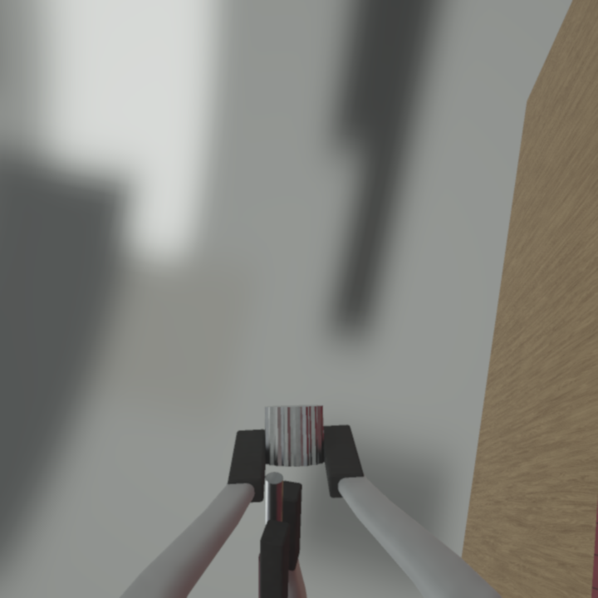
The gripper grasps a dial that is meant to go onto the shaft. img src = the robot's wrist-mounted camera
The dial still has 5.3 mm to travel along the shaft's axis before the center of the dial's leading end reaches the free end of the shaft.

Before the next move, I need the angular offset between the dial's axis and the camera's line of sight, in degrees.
82.6 deg

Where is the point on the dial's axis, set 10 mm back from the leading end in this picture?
(294, 428)

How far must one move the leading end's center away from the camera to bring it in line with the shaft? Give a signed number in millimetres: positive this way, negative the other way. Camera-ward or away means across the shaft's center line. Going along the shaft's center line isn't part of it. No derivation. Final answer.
-0.3

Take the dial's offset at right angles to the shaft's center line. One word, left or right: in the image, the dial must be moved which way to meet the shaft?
left

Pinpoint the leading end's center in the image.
(294, 462)

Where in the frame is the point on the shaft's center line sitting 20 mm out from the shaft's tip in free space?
(275, 419)

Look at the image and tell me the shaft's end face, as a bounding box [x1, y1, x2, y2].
[265, 471, 283, 483]

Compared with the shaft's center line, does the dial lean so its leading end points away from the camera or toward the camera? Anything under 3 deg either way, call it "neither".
toward

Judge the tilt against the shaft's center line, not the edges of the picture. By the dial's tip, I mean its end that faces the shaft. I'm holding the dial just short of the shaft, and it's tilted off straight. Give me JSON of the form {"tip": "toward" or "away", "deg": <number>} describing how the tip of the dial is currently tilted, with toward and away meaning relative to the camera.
{"tip": "toward", "deg": 29.2}

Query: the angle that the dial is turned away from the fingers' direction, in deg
112.4 deg

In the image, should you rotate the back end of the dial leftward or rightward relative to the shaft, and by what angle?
Rightward, 2.1°

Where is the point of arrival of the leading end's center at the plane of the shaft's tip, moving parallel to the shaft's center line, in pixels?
(294, 477)
